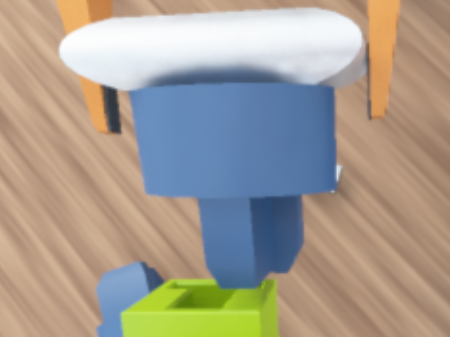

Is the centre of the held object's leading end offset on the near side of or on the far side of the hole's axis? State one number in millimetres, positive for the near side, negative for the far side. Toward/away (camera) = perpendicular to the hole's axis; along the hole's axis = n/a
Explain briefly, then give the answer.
Tip at (249, 277), hole at (208, 293)
Gap along the axis ≈ 4.3 mm
Pushed straight in, it lands at (250, 294)
Its miss has a component of 3.7 px to the near side
Scale that way ≈ 1.06 px/mm
Offset = 3.7 / 1.06 = 3.5 mm
Final answer: +3.5

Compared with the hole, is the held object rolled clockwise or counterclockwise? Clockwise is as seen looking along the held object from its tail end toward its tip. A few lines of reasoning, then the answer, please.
Across its tip, its midline runs from (216, 276) to (283, 278)
Matched to the hole, that would run from (214, 278) to (284, 276)
So it's rolled about 8° clockwise
Final answer: Clockwise

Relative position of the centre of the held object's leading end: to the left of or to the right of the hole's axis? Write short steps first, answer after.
Tip at (249, 277), hole at (208, 293)
Gap along the axis ≈ 4.3 mm
Pushed straight in, it lands at (250, 294)
Its miss has a component of 41.6 px right
Scale that way ≈ 4.12 px/mm
Offset = 41.6 / 4.12 = 10.1 mm
Final answer: Right

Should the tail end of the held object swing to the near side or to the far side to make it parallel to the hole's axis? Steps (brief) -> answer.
Tip at (249, 277)
50 mm back along its center line: (228, 50)
If it were straight, that would be at (237, 53)
The difference has a component of 3.4 px to the near side
At about 1.16 px/mm, that's 3.4 / 1.16 = 2.9 mm
Its tail end leans asin(2.9 / 50) = 3° that way, so its tip points to the far side
Final answer: Far side

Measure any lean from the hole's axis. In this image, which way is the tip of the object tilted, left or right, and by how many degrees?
Right, 2 degrees

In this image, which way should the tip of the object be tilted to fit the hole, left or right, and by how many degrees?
Left, 2 degrees

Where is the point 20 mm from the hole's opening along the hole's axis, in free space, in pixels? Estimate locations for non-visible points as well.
(202, 212)
